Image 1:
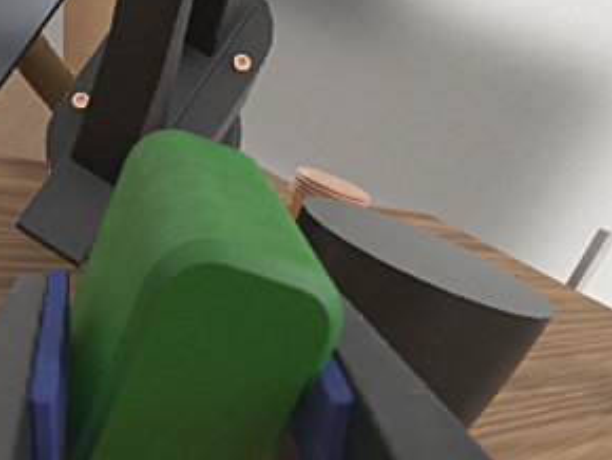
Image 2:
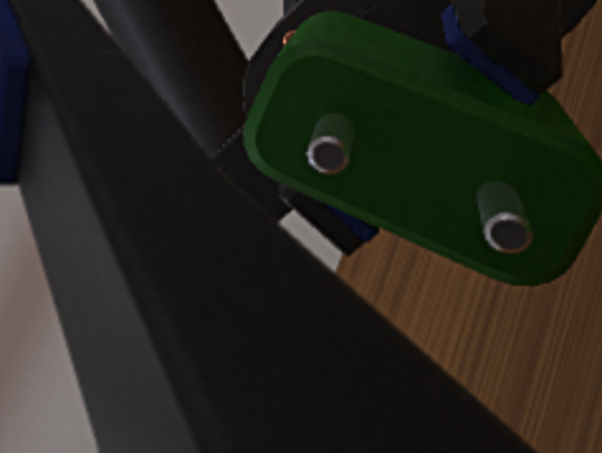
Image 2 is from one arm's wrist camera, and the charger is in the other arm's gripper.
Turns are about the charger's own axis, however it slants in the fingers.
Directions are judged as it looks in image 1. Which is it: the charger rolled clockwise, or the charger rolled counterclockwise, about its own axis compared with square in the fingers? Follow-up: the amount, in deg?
20° clockwise
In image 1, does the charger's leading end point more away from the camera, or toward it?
away
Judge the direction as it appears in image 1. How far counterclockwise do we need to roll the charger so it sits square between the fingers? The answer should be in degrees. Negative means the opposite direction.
20
